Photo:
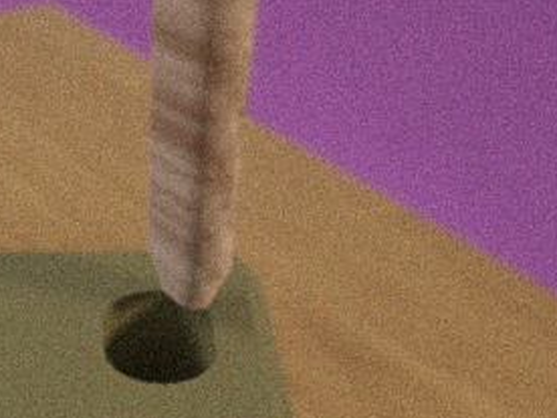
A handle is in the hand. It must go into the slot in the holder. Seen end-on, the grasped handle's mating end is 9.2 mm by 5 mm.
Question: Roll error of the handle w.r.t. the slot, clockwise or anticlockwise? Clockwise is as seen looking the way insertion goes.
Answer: anticlockwise
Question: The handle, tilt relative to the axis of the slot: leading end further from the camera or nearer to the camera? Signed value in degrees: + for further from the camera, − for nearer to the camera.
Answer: -0.6
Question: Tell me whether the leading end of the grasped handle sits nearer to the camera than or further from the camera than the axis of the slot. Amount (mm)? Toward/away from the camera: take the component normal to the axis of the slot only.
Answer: further, 5 mm
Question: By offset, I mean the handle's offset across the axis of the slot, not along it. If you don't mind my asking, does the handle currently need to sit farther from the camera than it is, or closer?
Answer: closer
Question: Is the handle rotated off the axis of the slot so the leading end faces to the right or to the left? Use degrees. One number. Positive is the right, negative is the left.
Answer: 1.5
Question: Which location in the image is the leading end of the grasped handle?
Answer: [186, 293]
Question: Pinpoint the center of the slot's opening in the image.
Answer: [158, 334]
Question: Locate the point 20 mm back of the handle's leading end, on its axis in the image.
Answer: [199, 72]
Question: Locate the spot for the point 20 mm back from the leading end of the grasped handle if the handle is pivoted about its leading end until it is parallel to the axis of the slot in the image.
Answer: [205, 74]
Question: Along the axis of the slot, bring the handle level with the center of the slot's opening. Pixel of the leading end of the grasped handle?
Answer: [185, 303]
